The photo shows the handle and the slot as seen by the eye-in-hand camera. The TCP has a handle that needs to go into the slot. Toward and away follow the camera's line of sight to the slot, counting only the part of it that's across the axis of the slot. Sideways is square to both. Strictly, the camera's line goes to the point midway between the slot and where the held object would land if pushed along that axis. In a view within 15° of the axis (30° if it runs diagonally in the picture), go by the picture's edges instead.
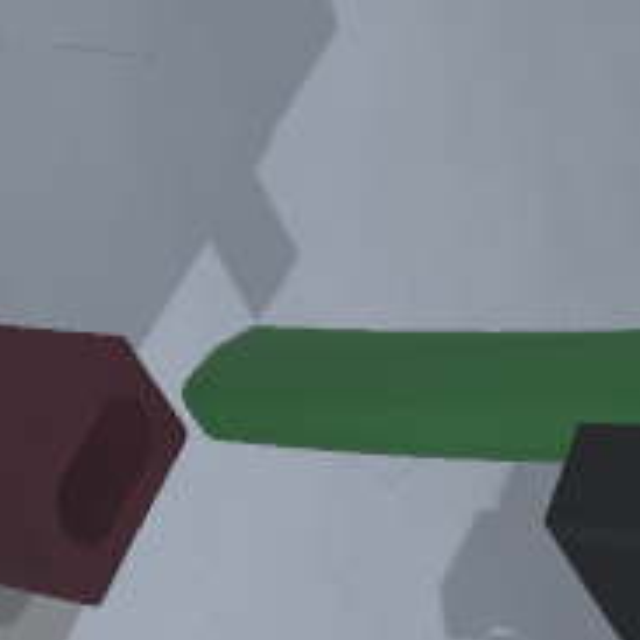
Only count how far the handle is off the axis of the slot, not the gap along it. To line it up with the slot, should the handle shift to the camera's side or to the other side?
the camera's side

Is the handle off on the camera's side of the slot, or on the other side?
the other side

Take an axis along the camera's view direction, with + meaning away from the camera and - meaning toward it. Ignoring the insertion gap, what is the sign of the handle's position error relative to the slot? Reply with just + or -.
+

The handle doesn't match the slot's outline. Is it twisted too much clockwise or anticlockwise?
clockwise

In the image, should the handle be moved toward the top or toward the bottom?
Bottom

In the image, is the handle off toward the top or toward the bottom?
Top

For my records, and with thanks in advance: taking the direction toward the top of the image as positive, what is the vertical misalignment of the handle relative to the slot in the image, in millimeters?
+10 mm
